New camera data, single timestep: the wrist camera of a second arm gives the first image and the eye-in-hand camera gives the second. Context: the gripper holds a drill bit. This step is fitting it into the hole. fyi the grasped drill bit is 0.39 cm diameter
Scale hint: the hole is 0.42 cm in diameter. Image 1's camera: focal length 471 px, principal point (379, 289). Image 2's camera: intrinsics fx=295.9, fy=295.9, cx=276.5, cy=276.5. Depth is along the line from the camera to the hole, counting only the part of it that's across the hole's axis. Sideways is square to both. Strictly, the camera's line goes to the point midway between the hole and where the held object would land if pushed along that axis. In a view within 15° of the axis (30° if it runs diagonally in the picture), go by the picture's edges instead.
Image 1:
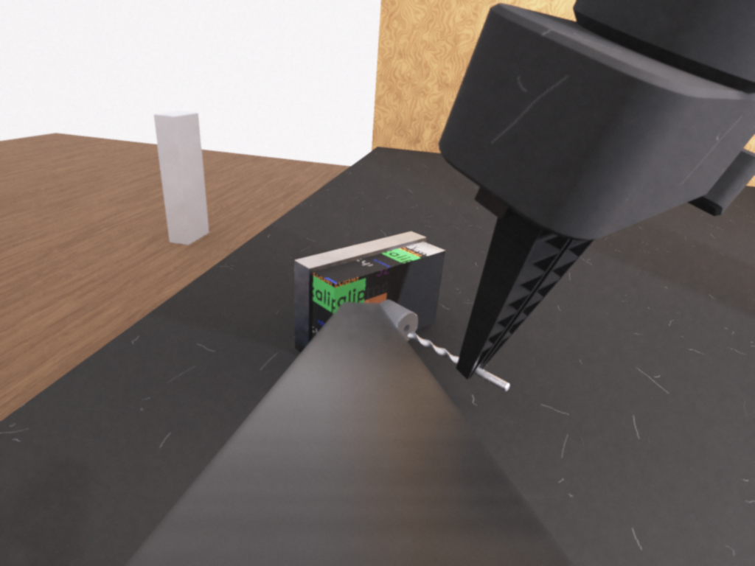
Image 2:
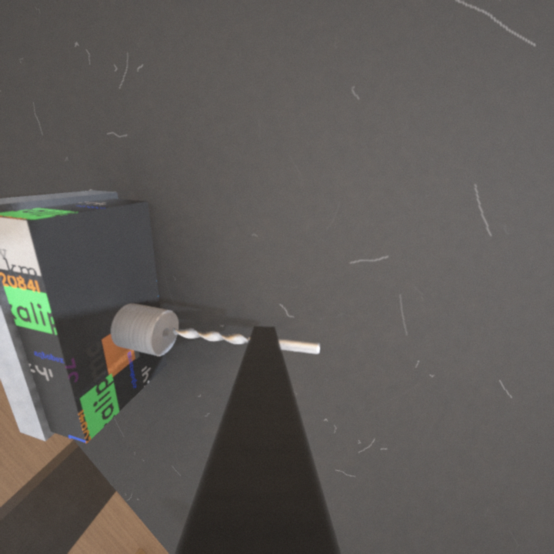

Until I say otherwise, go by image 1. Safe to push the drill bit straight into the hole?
Not yet. Swing the drill bit's back end 4° toward the viewer, pivoting on its leading end. Shift the drill bit 1.9 mm toward the top of the picture and 1.4 mm toward the viewer. Then slide it straight in.

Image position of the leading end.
(409, 334)

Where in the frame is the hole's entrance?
(406, 328)

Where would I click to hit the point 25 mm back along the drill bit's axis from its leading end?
(448, 355)

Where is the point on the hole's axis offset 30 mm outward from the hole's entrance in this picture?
(451, 353)

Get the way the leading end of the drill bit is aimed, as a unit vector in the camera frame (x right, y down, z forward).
[-0.73, -0.37, 0.58]

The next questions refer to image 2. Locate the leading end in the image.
(174, 331)

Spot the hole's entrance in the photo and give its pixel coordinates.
(165, 333)

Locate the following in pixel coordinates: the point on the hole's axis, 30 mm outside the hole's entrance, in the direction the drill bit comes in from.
(236, 347)

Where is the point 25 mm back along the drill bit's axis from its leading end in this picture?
(232, 338)

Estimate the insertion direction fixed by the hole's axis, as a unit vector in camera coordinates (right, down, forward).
[-0.96, -0.14, 0.25]

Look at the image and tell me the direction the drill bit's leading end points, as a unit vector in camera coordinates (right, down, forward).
[-0.97, -0.06, 0.25]

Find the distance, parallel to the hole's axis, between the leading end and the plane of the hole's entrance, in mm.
2.5 mm

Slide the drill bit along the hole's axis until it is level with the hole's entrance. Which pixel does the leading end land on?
(169, 330)

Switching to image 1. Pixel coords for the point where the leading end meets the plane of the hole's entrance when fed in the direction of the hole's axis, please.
(406, 332)

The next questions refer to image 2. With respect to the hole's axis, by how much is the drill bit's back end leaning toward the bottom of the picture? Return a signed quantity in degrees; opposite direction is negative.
-4
